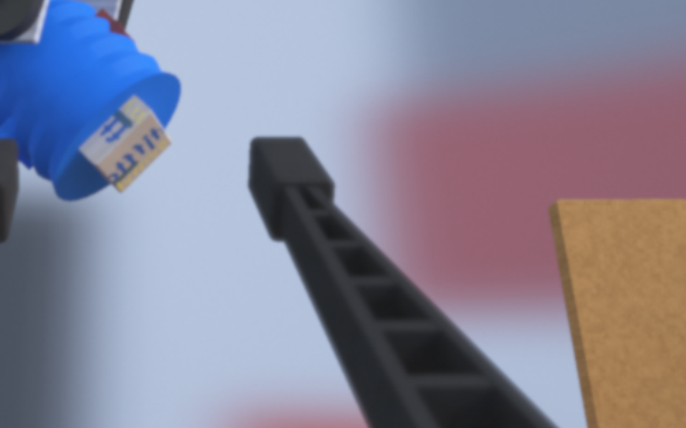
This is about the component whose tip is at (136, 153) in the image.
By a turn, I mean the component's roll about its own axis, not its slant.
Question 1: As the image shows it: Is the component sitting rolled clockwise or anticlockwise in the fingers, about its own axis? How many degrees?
Clockwise, 8°
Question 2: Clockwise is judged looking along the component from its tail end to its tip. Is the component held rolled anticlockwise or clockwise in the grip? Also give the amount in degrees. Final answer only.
Anticlockwise, 8°
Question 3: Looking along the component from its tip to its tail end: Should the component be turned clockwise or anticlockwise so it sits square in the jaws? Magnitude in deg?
Anticlockwise, 8°
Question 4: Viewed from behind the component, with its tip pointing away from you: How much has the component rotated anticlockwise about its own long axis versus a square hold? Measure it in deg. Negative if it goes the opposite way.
8
